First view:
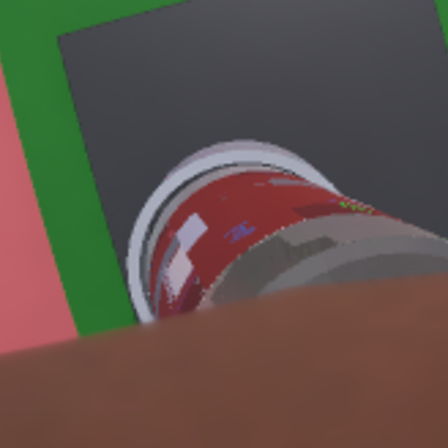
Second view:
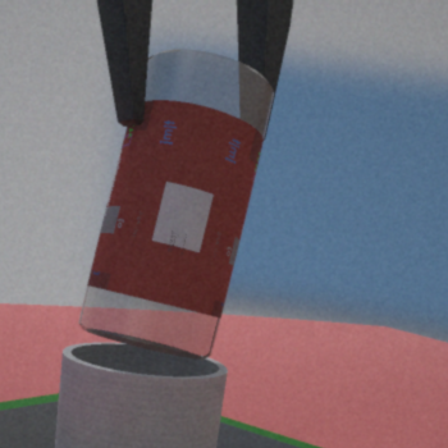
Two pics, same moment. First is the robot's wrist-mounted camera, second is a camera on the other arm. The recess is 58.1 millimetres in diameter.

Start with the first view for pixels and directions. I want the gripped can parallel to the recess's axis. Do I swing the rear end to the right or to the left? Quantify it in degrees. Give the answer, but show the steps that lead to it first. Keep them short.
Leading end at (247, 265)
20 mm back along its center line: (262, 282)
If it were straight, that would be at (249, 283)
The difference has a component of 12.8 px to the right
At about 4.21 px/mm, that's 12.8 / 4.21 = 3.0 mm
Its rear end leans asin(3.0 / 20) = 9° that way, so its leading end points to the left
Answer: 9° left
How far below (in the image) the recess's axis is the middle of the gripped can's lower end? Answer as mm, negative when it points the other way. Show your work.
Leading end at (247, 265), recess at (247, 269)
Gap along the axis ≈ 5.7 mm
Pushed straight in, it lands at (247, 261)
Its miss has a component of 8.0 px toward the top of the picture
Scale that way ≈ 3.63 px/mm
Offset = 8.0 / 3.63 = 2.2 mm
Answer: -2.2
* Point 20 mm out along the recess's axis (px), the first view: (249, 286)
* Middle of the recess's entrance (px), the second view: (145, 358)
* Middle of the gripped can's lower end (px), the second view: (143, 343)
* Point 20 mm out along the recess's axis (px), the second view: (151, 307)
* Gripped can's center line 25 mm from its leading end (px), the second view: (159, 280)
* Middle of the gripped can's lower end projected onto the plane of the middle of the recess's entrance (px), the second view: (142, 357)
